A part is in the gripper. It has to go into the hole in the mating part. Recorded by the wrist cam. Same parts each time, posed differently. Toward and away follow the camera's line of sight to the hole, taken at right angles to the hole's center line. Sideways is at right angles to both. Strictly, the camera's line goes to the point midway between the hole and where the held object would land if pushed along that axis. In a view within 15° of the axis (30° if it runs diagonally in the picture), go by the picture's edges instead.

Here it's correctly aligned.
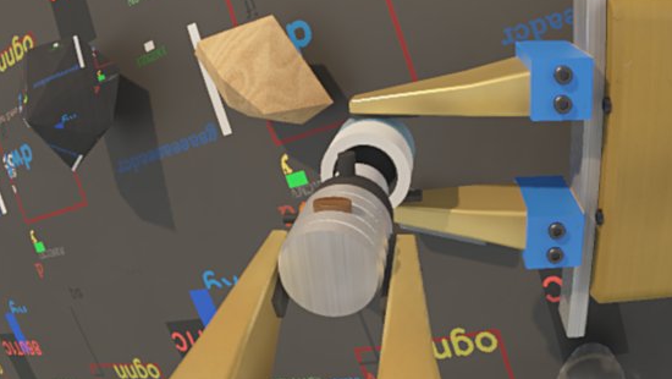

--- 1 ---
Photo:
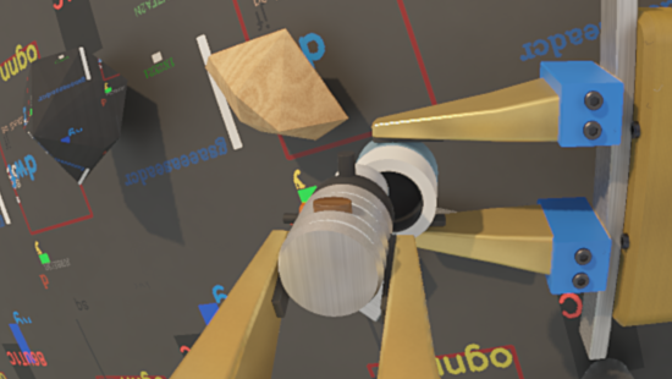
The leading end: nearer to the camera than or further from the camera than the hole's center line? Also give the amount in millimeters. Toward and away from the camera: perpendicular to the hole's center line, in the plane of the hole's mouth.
nearer, 3.0 mm
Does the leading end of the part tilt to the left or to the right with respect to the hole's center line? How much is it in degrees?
0 degrees
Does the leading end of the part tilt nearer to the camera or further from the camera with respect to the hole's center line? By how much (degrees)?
0 degrees
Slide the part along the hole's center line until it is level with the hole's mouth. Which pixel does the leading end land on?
(362, 183)
